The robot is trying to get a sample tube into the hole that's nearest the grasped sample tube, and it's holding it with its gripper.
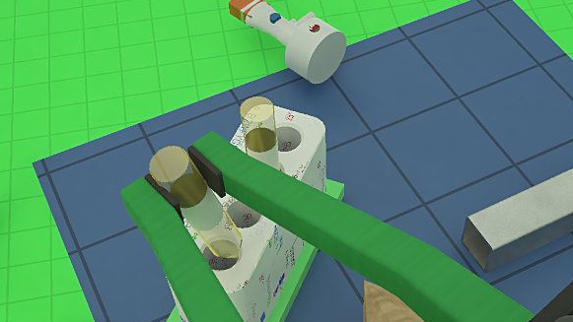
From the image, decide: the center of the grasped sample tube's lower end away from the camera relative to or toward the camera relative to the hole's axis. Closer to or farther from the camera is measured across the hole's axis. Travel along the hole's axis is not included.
toward
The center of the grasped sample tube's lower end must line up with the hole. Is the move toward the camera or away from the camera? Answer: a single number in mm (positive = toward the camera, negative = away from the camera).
-2.2
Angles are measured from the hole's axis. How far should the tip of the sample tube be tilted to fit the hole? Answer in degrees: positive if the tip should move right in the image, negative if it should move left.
-12°
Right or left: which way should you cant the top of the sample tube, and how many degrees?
Right, 12 degrees
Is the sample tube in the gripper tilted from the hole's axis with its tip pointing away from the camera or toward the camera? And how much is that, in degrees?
away, 6°
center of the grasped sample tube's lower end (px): (235, 254)
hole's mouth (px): (220, 253)
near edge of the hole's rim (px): (223, 268)
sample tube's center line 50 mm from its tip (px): (187, 189)
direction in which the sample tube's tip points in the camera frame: [0.21, 0.40, 0.89]
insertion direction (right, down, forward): [0.02, 0.54, 0.84]
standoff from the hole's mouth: 0.5 mm
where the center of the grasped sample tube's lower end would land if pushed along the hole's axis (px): (235, 255)
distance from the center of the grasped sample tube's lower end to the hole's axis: 5.5 mm
